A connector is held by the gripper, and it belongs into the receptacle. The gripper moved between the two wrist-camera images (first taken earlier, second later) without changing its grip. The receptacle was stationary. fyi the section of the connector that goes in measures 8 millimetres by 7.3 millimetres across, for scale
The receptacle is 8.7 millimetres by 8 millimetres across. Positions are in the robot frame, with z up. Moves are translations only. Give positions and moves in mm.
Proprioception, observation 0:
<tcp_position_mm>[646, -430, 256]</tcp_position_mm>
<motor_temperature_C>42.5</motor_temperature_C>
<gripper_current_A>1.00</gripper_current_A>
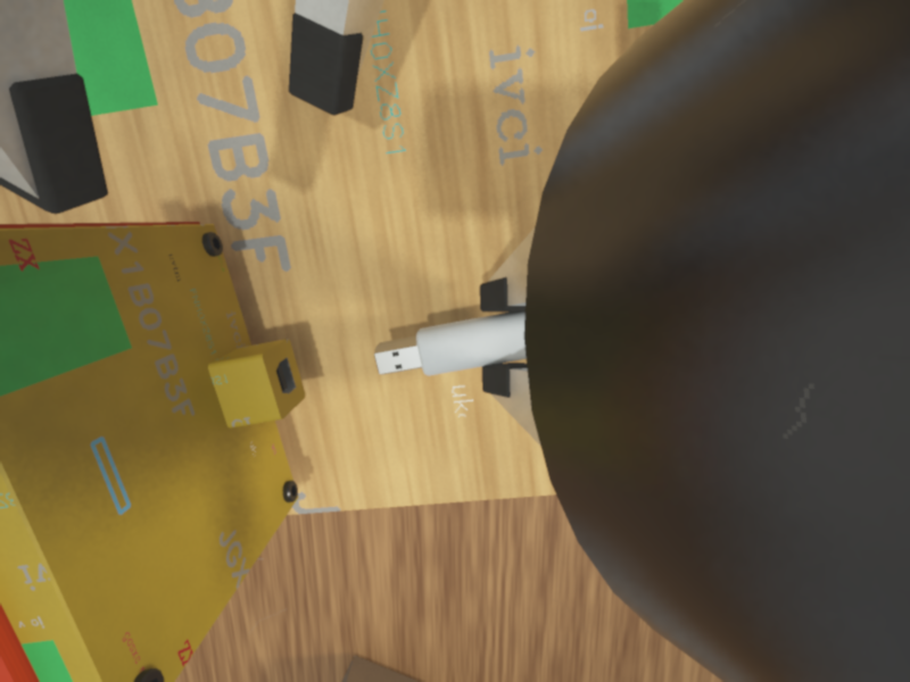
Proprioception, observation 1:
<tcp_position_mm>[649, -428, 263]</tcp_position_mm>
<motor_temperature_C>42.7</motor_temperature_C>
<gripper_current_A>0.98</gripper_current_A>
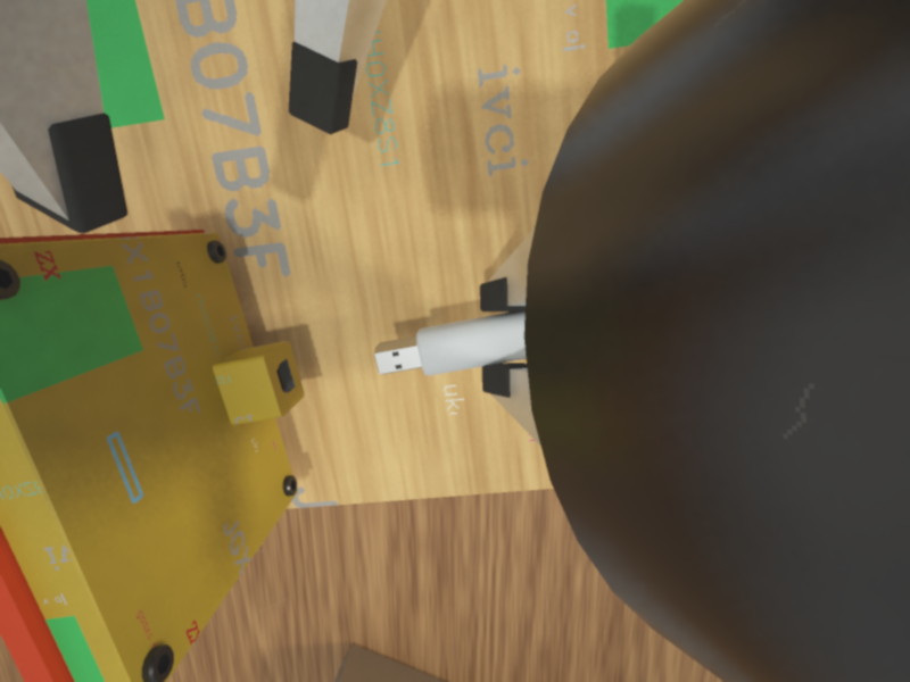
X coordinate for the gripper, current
649 mm
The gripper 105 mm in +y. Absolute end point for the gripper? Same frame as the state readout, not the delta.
[649, -323, 263]
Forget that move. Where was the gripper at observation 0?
[646, -430, 256]
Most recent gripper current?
0.98 A
